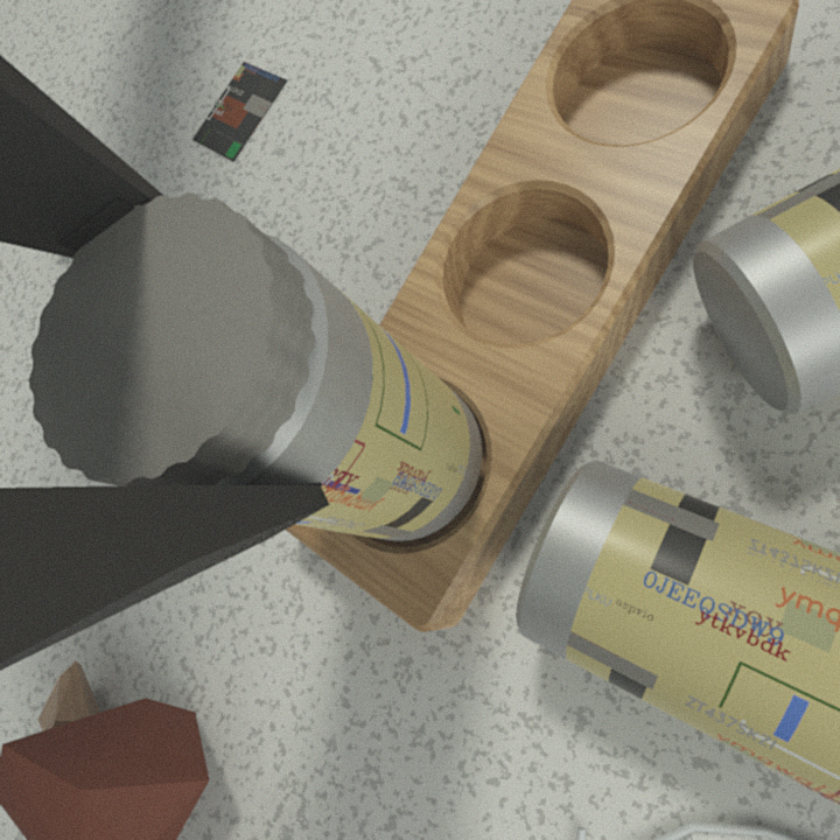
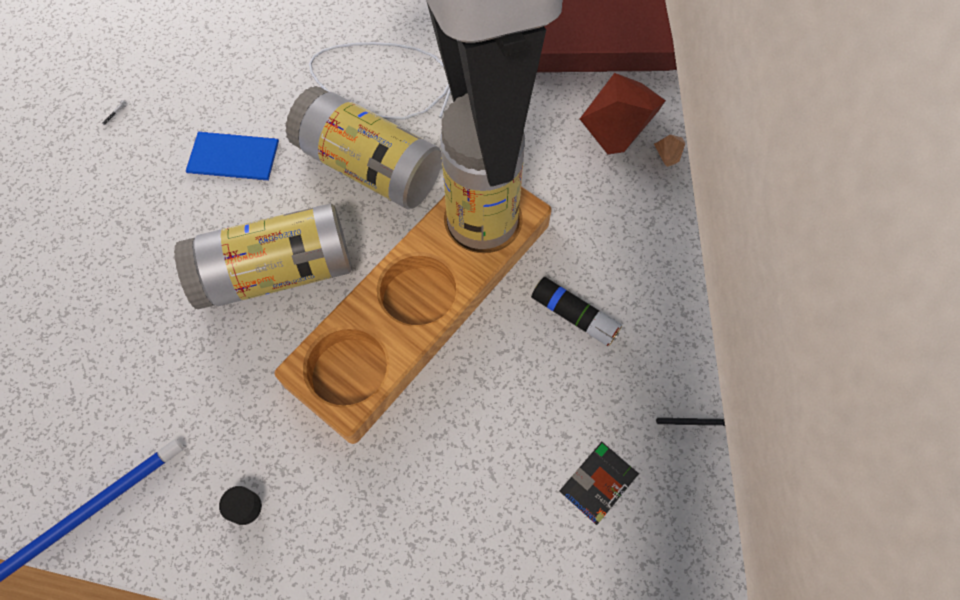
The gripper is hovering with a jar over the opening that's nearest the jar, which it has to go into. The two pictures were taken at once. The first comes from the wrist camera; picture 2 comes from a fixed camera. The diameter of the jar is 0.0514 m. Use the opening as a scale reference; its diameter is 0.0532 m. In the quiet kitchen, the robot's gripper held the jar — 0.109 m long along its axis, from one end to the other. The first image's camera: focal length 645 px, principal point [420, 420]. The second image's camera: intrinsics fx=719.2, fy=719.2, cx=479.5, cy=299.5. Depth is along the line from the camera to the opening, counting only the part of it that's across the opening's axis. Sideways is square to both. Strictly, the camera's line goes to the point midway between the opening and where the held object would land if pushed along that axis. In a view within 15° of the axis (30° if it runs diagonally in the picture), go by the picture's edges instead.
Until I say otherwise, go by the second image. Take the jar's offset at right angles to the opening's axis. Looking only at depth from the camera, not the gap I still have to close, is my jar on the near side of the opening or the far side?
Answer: It's on the near side.

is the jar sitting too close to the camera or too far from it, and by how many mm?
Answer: too close to the camera, 0.7 mm

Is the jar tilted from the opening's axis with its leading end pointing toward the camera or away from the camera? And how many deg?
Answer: 0°
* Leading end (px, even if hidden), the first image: [404, 457]
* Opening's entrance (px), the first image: [403, 460]
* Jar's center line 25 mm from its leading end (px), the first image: [369, 441]
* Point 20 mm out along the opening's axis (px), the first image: [375, 448]
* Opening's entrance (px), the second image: [483, 218]
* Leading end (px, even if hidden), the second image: [482, 218]
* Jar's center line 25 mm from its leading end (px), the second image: [482, 200]
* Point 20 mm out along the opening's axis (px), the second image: [483, 203]
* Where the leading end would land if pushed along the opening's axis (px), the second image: [482, 219]
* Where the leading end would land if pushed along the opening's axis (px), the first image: [404, 458]

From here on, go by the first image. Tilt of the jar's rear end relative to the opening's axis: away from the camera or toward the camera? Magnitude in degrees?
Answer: 0°
